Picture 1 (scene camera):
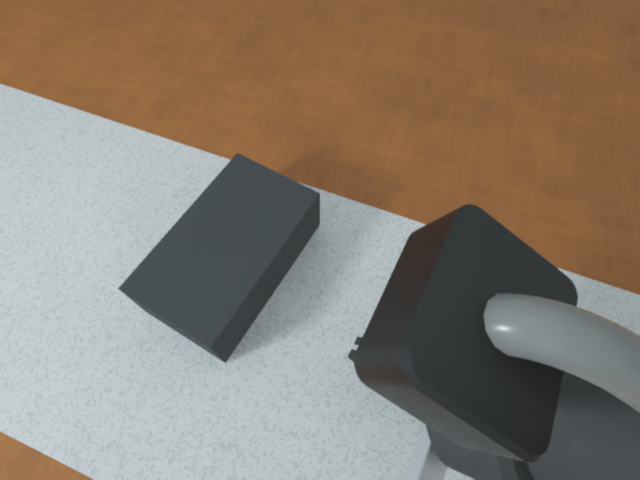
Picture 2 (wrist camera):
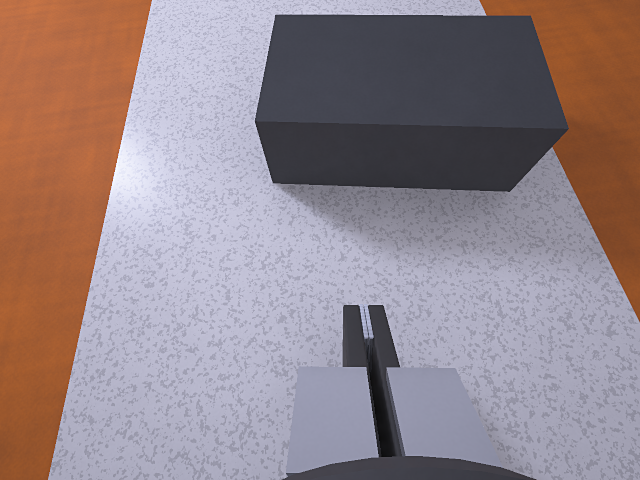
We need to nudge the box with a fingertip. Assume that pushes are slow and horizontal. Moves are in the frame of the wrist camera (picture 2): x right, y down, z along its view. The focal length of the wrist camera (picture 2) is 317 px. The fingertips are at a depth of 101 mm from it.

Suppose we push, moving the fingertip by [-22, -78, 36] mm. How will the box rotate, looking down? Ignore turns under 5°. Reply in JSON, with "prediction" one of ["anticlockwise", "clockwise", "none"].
{"prediction": "clockwise"}

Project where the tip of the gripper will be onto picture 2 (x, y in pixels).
[300, 128]
